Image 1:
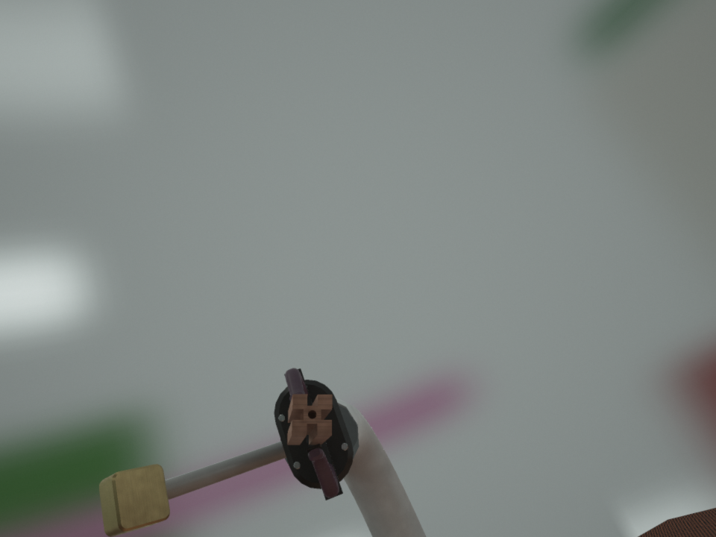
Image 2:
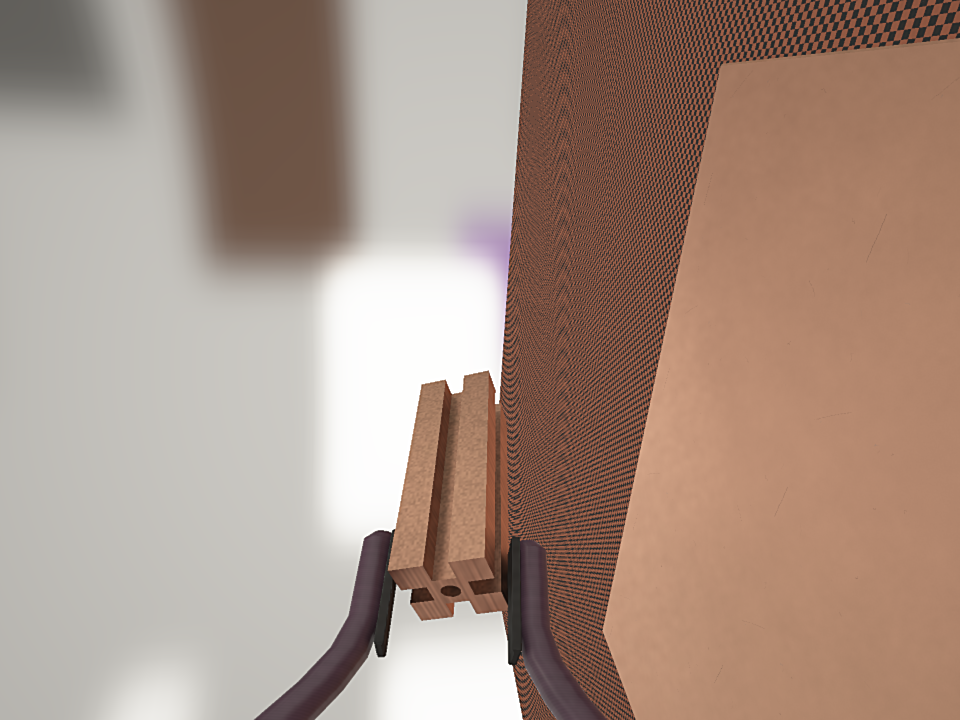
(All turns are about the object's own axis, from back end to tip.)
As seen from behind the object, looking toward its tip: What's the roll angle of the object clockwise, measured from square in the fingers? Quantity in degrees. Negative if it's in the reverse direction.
-20
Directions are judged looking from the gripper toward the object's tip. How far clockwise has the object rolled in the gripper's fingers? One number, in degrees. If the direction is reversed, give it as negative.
-20
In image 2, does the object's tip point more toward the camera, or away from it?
Away
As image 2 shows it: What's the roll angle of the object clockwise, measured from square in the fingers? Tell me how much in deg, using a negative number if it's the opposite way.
-20
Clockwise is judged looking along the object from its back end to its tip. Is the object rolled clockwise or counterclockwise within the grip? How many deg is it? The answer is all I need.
Counterclockwise, 20°
